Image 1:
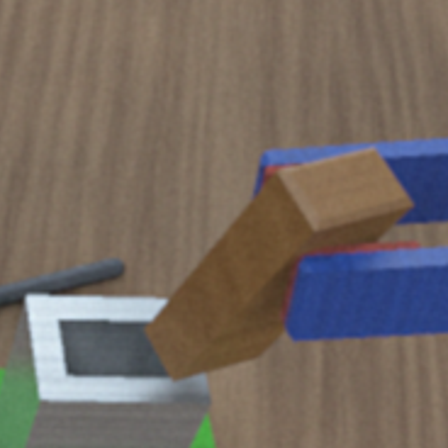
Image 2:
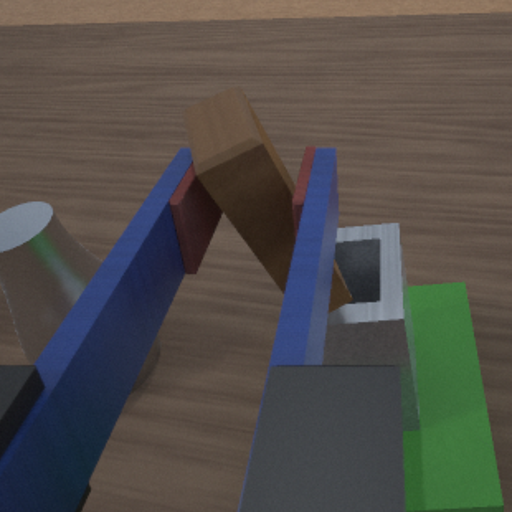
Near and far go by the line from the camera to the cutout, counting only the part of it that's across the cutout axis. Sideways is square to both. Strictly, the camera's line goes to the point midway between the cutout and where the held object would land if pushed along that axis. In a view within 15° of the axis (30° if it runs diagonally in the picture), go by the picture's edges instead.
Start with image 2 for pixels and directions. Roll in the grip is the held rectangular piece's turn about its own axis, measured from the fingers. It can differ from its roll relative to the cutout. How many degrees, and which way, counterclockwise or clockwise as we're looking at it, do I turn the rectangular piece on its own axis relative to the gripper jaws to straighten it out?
23.8 degrees clockwise
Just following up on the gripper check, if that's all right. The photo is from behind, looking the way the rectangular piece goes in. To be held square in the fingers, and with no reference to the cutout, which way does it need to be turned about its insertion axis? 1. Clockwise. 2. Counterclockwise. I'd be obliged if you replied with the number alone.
1
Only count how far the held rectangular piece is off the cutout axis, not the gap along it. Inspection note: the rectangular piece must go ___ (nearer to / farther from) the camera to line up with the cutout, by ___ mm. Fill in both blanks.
Farther from, 11 mm
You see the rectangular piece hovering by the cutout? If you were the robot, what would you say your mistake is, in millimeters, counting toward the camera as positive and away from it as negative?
+11 mm
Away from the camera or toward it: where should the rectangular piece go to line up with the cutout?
Away from it
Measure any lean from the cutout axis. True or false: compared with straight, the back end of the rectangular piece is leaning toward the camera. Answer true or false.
true
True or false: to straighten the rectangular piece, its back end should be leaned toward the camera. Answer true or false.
false
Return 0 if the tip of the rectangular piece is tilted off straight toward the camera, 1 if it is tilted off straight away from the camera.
1
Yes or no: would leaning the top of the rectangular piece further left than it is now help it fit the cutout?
no
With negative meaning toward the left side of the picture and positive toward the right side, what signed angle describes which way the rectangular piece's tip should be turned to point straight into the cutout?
-9.5°
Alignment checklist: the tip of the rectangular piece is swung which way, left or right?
right
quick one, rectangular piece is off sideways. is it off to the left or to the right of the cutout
to the left
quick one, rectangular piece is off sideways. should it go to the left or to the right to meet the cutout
to the right
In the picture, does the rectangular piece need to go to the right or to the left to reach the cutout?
It needs to go to the right.
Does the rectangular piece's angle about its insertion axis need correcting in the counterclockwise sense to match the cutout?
No.
